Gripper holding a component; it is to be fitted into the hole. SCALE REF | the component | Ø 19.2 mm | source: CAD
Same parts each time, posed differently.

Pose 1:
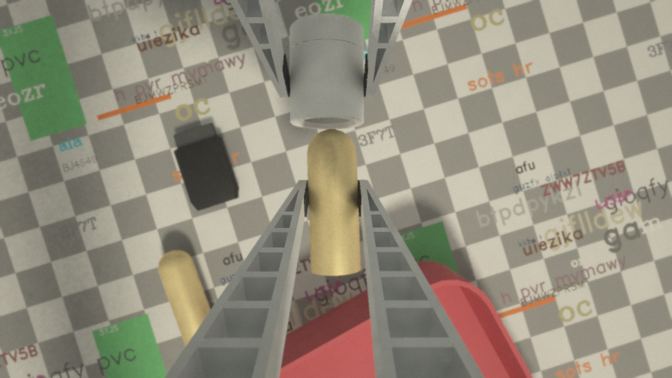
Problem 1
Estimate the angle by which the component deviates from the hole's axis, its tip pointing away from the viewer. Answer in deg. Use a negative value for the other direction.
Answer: 0.1
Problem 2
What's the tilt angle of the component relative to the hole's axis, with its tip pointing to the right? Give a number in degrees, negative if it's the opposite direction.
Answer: -1.8
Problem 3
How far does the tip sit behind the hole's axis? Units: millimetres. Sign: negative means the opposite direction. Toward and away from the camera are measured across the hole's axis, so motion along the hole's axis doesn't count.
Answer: -5.8
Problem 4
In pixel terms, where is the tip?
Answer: (330, 129)
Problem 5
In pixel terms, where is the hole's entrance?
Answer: (327, 123)
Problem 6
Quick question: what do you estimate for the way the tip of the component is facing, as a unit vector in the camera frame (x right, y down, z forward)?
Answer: [-0.03, -1.00, 0.01]

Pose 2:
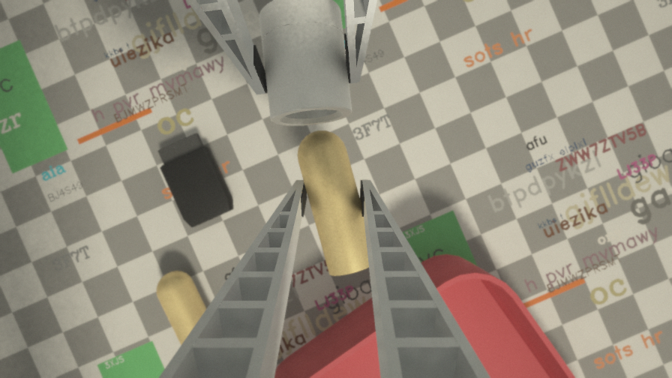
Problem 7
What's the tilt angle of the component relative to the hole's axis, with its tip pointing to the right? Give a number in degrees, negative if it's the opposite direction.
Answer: -9.0
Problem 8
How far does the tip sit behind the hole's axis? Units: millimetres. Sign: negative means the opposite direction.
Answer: 8.5
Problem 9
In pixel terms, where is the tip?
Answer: (315, 131)
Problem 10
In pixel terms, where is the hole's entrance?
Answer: (311, 117)
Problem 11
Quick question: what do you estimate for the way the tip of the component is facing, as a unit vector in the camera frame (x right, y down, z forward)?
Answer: [-0.27, -0.96, 0.00]

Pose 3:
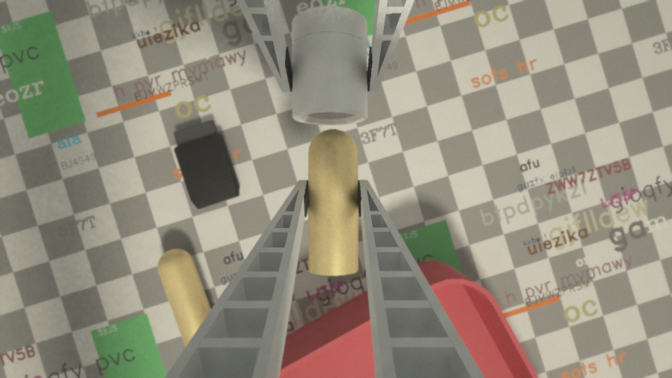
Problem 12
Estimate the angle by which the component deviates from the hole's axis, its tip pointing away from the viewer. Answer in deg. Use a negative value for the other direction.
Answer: 0.0
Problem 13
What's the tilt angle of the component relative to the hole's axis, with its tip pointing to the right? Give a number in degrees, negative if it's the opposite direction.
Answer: 0.0
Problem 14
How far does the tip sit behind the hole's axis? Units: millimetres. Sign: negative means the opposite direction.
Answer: -2.9
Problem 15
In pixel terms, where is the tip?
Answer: (332, 129)
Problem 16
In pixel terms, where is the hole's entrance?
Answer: (330, 118)
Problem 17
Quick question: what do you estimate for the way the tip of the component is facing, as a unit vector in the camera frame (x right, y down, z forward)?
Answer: [0.00, -1.00, 0.01]

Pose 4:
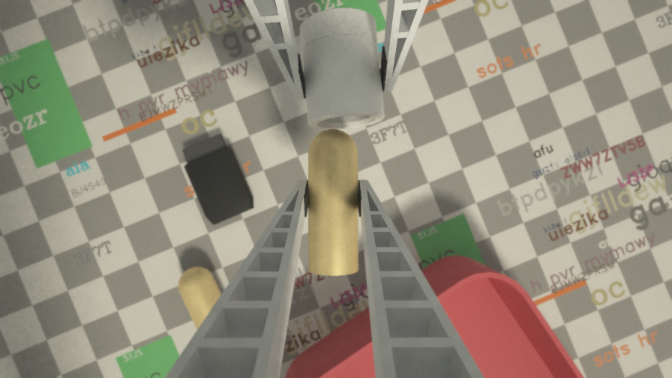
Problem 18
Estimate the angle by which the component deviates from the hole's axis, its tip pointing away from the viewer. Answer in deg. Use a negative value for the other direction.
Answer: -0.1
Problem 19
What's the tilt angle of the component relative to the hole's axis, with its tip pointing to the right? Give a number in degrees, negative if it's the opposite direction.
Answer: 5.1
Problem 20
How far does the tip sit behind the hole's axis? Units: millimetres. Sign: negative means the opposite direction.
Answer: -0.5
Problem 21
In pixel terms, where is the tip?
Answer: (332, 129)
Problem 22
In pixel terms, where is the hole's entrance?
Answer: (346, 122)
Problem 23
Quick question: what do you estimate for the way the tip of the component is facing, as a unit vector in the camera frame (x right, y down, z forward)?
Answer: [0.00, -1.00, 0.01]
